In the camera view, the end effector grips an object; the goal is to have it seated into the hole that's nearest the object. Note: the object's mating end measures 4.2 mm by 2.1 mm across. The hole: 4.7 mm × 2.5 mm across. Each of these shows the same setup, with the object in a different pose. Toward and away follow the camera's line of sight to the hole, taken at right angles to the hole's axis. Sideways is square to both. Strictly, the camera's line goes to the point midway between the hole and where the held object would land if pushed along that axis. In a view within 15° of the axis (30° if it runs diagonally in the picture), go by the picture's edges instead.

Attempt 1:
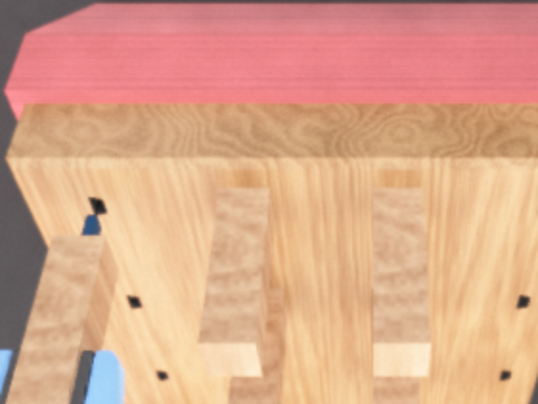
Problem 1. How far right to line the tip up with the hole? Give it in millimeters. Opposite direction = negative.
0.0
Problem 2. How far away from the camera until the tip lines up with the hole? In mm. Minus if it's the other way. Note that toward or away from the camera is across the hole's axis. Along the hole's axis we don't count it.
0.0
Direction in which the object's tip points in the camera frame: [0.00, -0.84, 0.54]

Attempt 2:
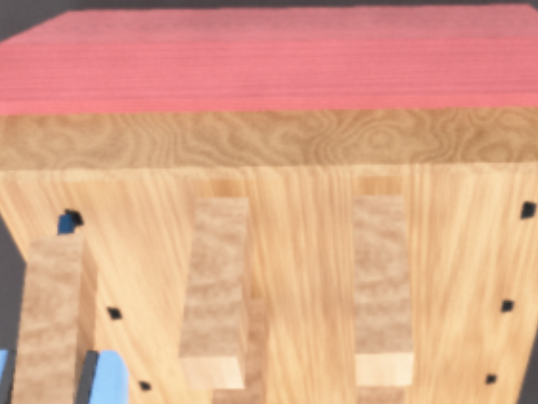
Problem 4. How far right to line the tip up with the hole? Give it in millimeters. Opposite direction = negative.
1.2
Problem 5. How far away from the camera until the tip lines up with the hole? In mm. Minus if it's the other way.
-0.6
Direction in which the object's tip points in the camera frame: [-0.13, -0.84, 0.52]

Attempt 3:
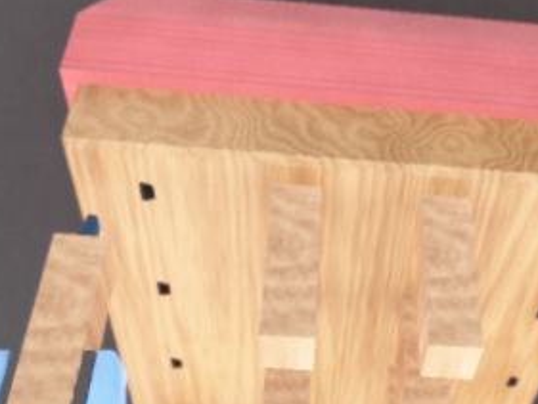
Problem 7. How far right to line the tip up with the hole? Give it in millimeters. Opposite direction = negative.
8.1
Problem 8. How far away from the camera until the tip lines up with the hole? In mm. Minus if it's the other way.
-4.5
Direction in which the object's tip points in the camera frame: [0.00, -0.84, 0.54]

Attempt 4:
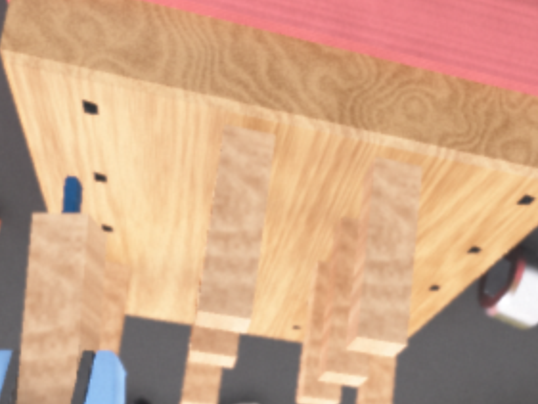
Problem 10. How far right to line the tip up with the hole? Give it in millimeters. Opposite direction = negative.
0.4
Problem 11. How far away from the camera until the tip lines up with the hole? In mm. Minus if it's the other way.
1.8
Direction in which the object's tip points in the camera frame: [0.00, -0.98, 0.19]

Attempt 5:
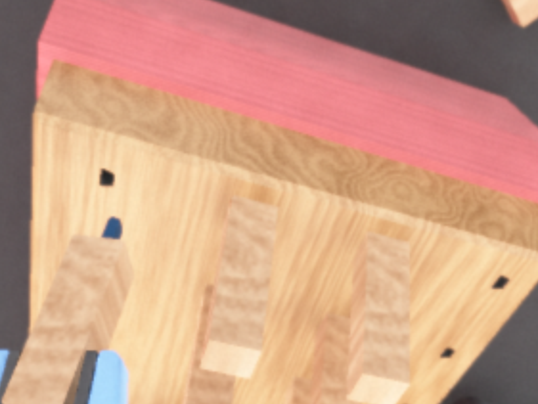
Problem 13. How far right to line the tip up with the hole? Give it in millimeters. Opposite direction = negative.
-3.8
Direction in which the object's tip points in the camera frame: [0.11, -0.83, 0.55]
